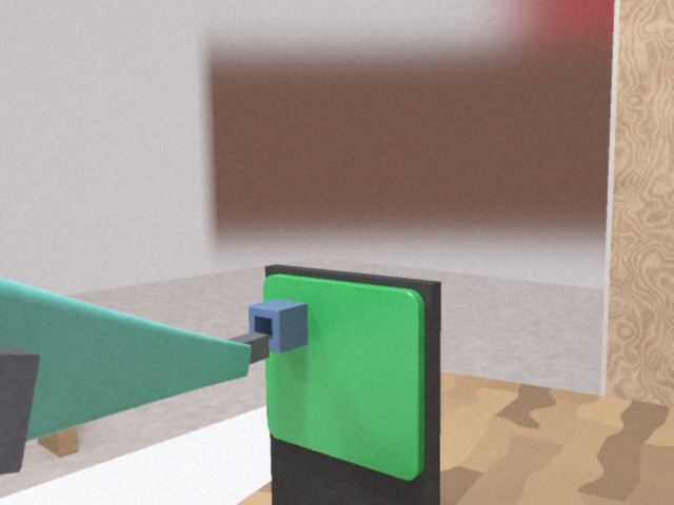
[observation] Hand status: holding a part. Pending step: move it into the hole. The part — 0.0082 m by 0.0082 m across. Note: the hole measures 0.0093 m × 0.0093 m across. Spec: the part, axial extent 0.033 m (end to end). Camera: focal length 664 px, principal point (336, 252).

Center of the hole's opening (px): (263, 329)
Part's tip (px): (261, 344)
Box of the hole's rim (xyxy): [254, 315, 272, 343]
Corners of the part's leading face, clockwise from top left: (252, 331), (269, 334), (270, 357), (253, 353)
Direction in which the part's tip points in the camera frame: [0.59, -0.13, 0.80]
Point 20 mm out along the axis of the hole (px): (223, 340)
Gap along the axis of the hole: 8.5 mm
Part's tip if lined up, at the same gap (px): (246, 334)
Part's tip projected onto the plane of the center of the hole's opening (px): (277, 339)
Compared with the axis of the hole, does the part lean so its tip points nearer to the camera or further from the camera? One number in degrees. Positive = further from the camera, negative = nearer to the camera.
2
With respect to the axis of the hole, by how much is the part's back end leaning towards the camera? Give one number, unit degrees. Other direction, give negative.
2
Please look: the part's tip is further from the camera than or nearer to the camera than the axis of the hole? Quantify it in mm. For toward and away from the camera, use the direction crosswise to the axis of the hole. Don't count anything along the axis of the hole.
Nearer, 5.7 mm
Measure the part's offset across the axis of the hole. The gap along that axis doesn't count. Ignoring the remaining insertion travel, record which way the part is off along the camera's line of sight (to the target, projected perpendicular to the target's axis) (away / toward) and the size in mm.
Toward, 5.7 mm
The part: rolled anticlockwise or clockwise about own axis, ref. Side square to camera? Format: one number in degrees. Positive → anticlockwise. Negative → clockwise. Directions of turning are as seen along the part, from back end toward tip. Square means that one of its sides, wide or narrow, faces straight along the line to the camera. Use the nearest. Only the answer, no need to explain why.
-22
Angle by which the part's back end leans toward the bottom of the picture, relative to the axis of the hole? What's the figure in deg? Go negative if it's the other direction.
2
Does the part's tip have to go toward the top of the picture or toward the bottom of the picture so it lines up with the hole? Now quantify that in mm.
Up, 4.9 mm
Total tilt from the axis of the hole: 2 degrees
